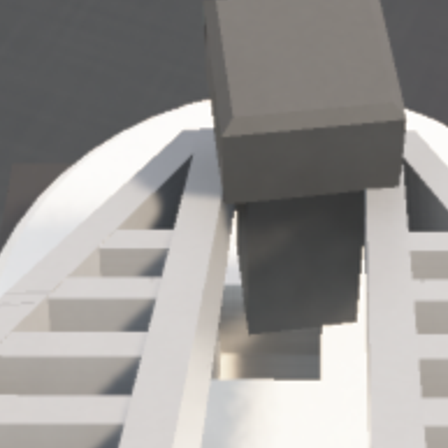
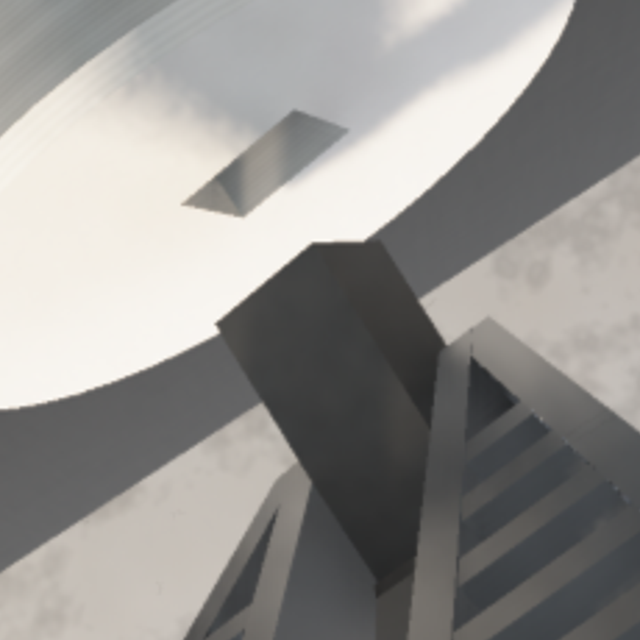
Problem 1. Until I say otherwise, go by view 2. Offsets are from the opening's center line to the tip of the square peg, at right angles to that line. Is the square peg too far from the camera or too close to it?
Too far from the camera, by 1.0 mm.
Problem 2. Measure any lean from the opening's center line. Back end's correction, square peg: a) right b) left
a
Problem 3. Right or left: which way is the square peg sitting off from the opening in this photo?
left
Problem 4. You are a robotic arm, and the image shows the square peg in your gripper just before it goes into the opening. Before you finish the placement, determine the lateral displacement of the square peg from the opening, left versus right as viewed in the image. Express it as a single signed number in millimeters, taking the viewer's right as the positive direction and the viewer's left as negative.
-2.9 mm
